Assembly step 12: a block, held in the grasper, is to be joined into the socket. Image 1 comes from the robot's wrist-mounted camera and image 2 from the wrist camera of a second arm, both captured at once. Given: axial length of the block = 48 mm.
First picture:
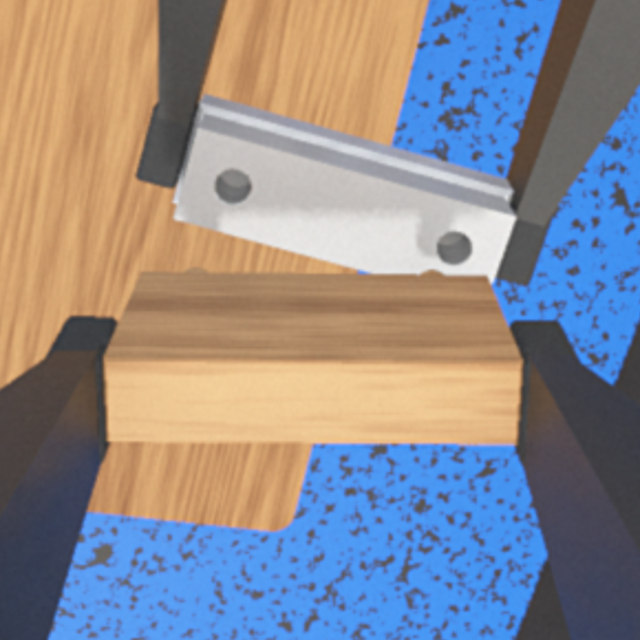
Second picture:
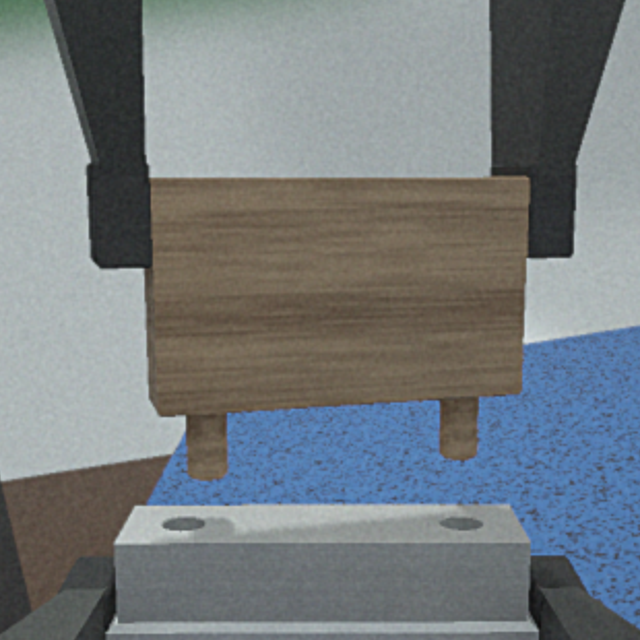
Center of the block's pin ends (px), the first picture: [314, 283]
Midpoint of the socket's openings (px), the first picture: [344, 217]
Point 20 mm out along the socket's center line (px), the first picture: [347, 253]
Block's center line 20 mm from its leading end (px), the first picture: [313, 326]
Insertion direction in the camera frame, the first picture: [-0.01, -0.26, 0.97]
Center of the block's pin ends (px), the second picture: [337, 465]
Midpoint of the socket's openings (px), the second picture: [322, 523]
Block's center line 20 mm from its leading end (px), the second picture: [337, 348]
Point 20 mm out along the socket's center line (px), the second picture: [322, 399]
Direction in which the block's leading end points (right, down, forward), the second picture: [0.00, 0.98, 0.21]
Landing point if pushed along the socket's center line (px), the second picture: [337, 499]
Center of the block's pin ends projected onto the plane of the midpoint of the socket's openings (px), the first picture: [314, 272]
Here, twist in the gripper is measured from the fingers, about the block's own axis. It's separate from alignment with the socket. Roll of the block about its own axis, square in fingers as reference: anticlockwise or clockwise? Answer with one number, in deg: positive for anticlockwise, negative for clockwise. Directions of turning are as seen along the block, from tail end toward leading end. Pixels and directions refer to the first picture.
0
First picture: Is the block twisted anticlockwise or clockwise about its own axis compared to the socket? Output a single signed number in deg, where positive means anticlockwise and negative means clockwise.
16
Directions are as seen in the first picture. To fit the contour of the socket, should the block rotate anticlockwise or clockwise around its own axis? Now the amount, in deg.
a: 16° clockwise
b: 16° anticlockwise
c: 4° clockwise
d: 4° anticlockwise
a
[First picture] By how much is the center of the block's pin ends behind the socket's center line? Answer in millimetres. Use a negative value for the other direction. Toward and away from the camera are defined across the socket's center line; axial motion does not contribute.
10.9
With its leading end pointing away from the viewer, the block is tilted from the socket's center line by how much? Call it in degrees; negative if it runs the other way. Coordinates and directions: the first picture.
0
